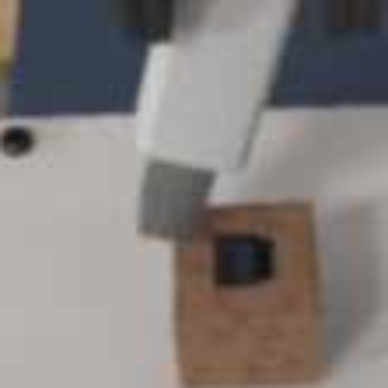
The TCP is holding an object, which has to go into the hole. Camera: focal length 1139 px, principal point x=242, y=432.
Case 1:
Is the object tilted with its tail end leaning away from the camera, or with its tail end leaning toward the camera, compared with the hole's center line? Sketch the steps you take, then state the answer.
If it were straight, the object would be seen about 40° from end-on
It's seen about 54° from end-on
Its tail end leans 54 - 40 = 14° away from the camera, so its leading end points toward the camera
Answer: Away
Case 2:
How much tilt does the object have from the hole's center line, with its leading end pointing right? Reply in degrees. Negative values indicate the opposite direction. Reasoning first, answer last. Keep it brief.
Leading end at x=166, y=222
20 mm back along its center line: x=206, y=80
If it were straight, that would be at x=152, y=102
The difference has a component of 54.5 px right
At about 9.08 px/mm, that's 54.5 / 9.08 = 6.0 mm
Its tail end leans asin(6.0 / 20) = 17° that way, so its leading end points left
Answer: -17
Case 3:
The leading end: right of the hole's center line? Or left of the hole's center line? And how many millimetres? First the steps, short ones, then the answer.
Leading end at x=166, y=222, hole at x=244, y=259
Gap along the axis ≈ 1.7 mm
Pushed straight in, it lands at x=167, y=231
Its miss has a component of 74.6 px left
Scale that way ≈ 8.05 px/mm
Offset = 74.6 / 8.05 = 9.3 mm
Answer: 9.3 mm left
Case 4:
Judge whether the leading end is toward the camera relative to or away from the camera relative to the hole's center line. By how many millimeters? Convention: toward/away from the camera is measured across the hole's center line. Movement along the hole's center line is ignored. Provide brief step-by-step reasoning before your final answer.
Leading end at x=166, y=222, hole at x=244, y=259
Gap along the axis ≈ 1.7 mm
Pushed straight in, it lands at x=167, y=231
Its miss has a component of 33.4 px away from the camera
Scale that way ≈ 6.35 px/mm
Offset = 33.4 / 6.35 = 5.3 mm
Answer: 5.3 mm away
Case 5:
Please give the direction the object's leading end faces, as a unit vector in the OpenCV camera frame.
[-0.27, 0.66, 0.70]
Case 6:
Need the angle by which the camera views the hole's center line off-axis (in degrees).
38
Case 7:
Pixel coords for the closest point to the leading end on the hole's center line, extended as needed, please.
x=244, y=250
